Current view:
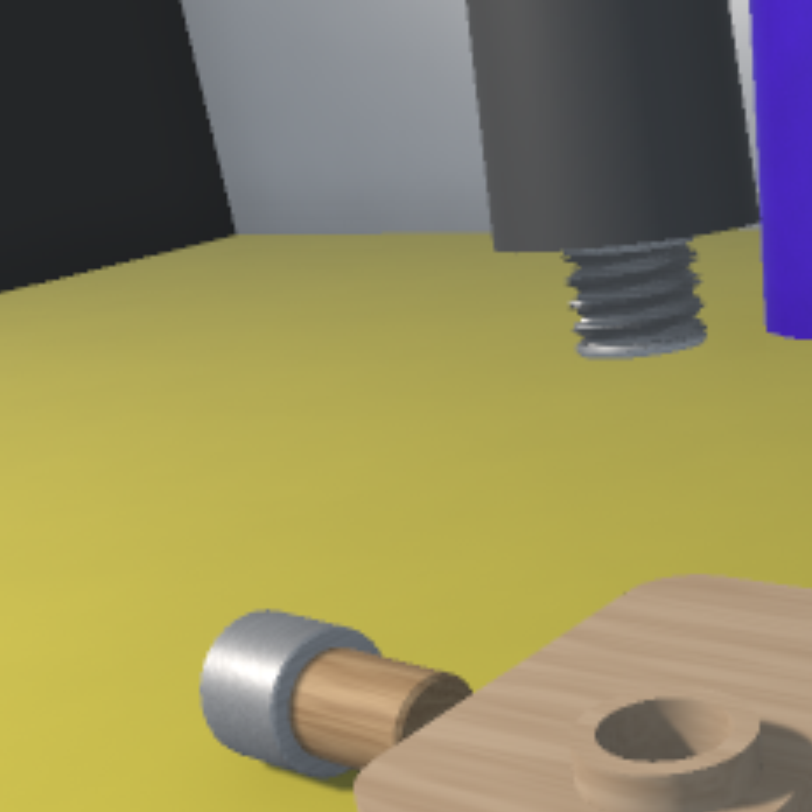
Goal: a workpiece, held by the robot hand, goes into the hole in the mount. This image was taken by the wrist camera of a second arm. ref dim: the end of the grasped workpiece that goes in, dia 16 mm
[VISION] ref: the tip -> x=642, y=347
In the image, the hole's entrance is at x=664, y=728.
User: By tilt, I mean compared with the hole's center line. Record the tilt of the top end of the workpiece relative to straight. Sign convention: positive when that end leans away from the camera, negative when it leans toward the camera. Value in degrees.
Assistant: 3.2°
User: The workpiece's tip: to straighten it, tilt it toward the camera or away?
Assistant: Away, by 3.2°.
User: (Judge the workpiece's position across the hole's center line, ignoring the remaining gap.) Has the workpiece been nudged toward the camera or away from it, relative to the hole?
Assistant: Away from it
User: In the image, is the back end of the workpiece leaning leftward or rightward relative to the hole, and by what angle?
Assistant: Leftward, 2.2°
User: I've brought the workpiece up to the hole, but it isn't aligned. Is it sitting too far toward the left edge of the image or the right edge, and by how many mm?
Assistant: The right edge, 1.7 mm
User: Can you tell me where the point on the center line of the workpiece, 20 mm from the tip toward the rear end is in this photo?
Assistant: x=617, y=155
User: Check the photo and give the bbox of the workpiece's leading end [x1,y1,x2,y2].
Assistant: [580, 336, 703, 359]
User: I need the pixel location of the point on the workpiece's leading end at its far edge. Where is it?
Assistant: x=641, y=338
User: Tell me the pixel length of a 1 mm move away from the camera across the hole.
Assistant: 3.6
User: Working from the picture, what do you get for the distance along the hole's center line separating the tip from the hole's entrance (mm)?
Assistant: 42.6
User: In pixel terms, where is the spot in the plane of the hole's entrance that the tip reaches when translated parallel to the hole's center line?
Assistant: x=672, y=679
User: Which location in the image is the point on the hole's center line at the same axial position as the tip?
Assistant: x=630, y=375
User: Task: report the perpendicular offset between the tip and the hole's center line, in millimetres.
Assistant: 14.3
